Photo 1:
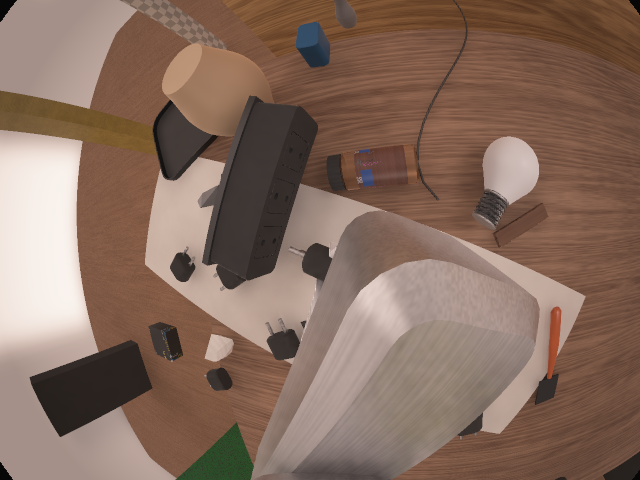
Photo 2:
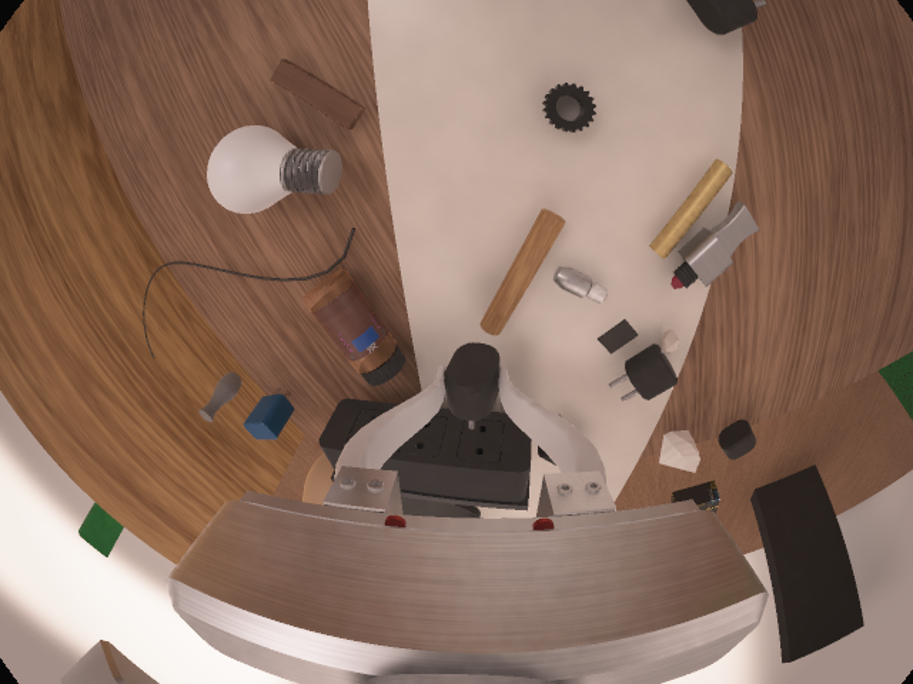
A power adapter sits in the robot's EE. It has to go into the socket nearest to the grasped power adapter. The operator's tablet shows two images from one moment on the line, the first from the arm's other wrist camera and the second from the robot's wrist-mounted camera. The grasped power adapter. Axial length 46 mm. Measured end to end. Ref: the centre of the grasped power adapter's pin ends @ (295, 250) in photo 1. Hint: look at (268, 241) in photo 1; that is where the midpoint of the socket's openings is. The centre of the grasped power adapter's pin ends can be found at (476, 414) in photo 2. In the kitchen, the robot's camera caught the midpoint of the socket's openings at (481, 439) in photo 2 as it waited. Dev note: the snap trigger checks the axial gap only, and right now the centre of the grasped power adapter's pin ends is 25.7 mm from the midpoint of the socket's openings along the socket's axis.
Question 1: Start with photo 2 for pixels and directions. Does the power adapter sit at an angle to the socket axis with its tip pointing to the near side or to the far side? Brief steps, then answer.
Tip at (476, 414)
30 mm back along its center line: (473, 383)
If it were straight, that would be at (475, 378)
The difference has a component of 4.3 px to the near side
At about 1.24 px/mm, that's 4.3 / 1.24 = 3.5 mm
Its rear end leans asin(3.5 / 30) = 7° that way, so its tip points to the far side
Final answer: Far side
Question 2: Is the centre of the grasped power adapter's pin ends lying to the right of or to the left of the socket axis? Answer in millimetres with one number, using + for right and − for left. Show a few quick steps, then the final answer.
Tip at (476, 414), socket at (481, 439)
Gap along the axis ≈ 25.7 mm
Pushed straight in, it lands at (478, 439)
Its miss has a component of 2.9 px left
Scale that way ≈ 1.5 px/mm
Offset = 2.9 / 1.5 = 1.9 mm
Final answer: -1.9
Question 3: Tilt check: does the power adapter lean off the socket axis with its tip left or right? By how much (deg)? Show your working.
Tip at (476, 414)
30 mm back along its center line: (473, 383)
If it were straight, that would be at (475, 378)
The difference has a component of 1.5 px left
At about 1.82 px/mm, that's 1.5 / 1.82 = 0.8 mm
Its rear end leans asin(0.8 / 30) = 2° that way, so its tip points right
Final answer: 2° right
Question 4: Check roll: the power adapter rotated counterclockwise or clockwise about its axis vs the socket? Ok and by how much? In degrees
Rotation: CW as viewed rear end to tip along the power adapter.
11° clockwise
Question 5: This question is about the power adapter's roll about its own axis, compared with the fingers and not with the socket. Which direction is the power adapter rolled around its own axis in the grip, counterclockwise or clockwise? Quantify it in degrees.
18° clockwise
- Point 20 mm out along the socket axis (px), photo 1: (288, 250)
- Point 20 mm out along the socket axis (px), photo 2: (480, 420)
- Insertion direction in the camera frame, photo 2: [0.07, 0.80, 0.60]
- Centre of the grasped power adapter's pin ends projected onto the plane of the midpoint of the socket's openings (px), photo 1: (269, 239)
